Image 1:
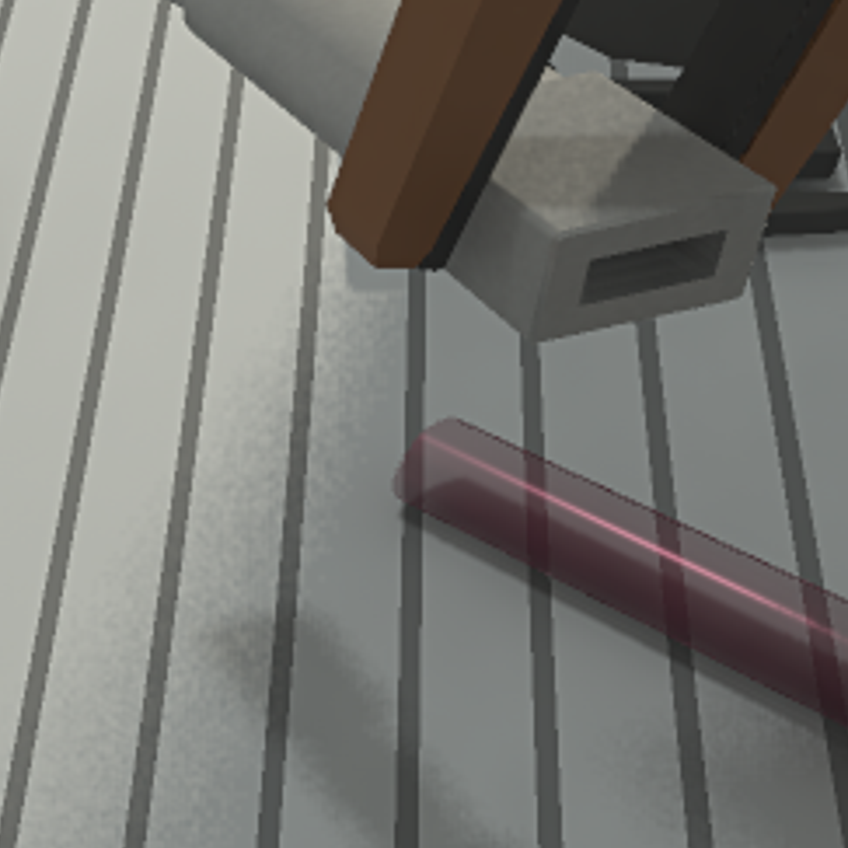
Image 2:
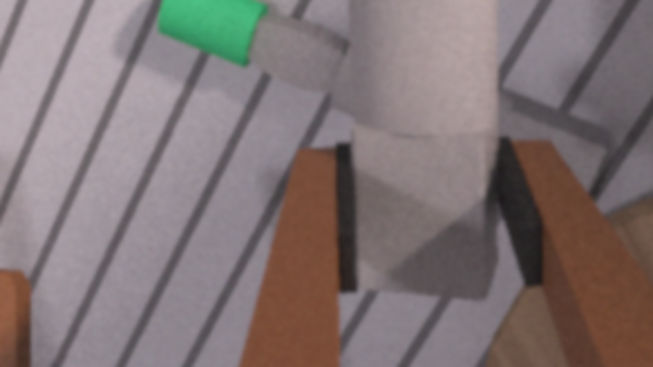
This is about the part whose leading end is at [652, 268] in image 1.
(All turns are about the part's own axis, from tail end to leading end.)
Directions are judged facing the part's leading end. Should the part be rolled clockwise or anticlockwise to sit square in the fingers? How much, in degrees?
16° clockwise

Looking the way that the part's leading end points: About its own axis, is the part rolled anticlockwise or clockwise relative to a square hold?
clockwise

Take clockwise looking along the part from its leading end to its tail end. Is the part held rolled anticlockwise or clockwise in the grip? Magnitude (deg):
16° anticlockwise
